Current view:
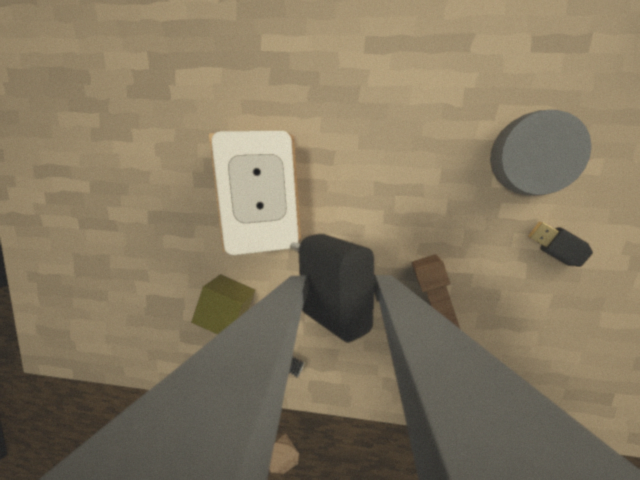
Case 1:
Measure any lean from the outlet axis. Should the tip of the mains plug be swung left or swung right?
It should be swung right.
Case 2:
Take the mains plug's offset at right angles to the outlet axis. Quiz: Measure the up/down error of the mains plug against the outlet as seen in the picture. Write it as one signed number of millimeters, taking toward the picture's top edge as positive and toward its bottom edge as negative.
-37.4 mm
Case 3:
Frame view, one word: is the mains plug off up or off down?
down
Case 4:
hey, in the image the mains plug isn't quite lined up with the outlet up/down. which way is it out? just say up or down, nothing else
down
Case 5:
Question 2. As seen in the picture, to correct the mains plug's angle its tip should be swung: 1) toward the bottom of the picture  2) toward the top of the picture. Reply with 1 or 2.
1
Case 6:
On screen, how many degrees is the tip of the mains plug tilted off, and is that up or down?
3°, up
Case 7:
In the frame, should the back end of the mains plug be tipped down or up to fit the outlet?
up
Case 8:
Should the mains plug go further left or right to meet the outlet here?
left
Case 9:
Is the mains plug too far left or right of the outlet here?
right
